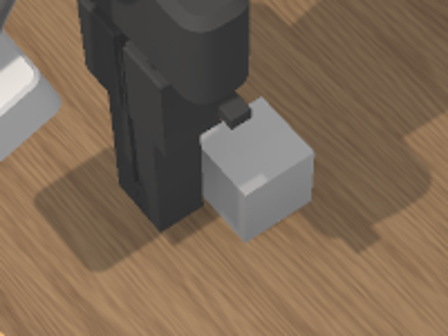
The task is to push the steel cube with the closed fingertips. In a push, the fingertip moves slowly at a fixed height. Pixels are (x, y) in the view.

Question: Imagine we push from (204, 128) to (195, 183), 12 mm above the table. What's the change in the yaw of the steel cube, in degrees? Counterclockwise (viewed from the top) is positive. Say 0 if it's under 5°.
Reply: 24
